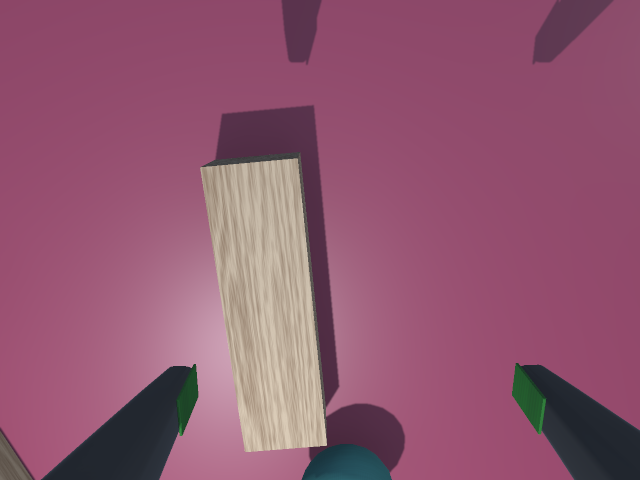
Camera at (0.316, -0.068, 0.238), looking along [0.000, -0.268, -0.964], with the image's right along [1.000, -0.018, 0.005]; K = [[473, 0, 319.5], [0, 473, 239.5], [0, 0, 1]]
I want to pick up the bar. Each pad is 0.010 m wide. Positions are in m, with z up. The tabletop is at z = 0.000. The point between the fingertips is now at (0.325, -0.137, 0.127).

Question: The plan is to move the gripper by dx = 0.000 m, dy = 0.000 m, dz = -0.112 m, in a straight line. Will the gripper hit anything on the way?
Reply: Yes

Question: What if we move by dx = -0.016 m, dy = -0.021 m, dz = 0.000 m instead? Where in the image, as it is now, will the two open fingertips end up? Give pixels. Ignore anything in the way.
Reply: (148, 447) and (450, 445)

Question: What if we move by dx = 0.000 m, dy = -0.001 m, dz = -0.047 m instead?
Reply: (229, 310) and (461, 309)
